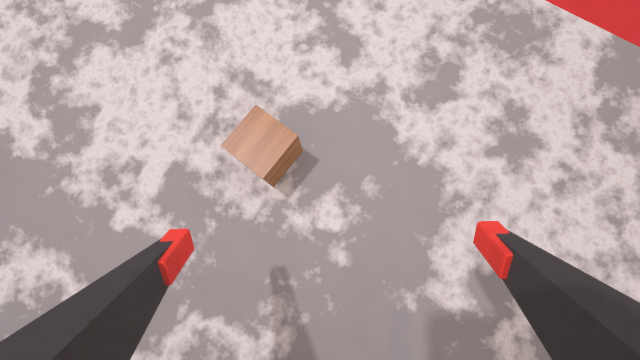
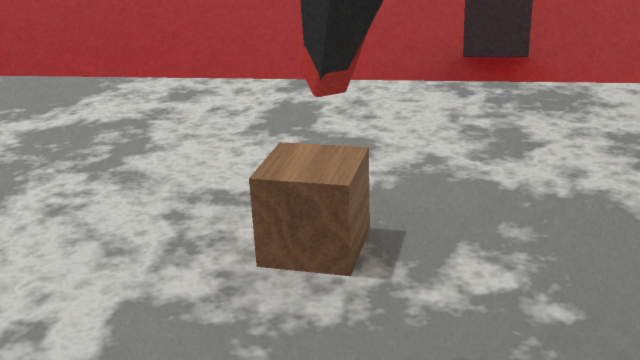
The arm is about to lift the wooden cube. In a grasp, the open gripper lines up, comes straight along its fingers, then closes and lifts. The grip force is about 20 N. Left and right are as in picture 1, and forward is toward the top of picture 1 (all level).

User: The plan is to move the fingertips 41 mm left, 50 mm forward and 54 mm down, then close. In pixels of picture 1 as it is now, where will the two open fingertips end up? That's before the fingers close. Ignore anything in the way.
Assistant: (173, 152) and (351, 146)

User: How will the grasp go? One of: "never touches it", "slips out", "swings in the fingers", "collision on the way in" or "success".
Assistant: success

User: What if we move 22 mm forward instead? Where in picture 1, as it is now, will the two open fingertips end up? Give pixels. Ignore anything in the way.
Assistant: (197, 181) and (468, 173)

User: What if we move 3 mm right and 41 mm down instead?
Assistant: (235, 237) and (441, 233)
